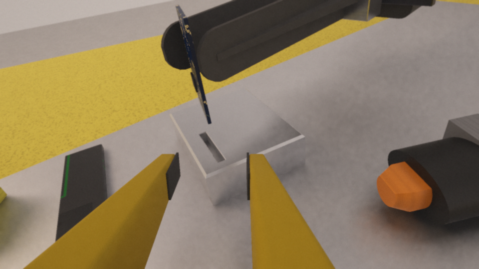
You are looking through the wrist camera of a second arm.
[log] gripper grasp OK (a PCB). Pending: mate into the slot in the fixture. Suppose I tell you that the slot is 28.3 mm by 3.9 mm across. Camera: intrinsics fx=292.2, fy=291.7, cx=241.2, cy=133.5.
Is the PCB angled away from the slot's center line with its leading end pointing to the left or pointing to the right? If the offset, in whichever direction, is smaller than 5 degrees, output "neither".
neither
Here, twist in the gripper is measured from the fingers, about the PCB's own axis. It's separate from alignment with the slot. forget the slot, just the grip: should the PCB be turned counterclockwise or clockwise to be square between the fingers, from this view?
counterclockwise
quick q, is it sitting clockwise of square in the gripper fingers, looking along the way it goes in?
yes
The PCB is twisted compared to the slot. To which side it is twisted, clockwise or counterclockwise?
Clockwise
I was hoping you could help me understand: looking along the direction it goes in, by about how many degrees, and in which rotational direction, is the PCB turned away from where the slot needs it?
9° clockwise
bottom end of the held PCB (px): (204, 110)
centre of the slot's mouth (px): (211, 145)
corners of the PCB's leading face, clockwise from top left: (198, 99), (201, 98), (211, 123), (208, 124)
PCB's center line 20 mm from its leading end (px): (195, 71)
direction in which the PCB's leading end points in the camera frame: [0.13, 0.80, 0.58]
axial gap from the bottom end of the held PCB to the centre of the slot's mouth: 21.2 mm
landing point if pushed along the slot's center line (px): (213, 145)
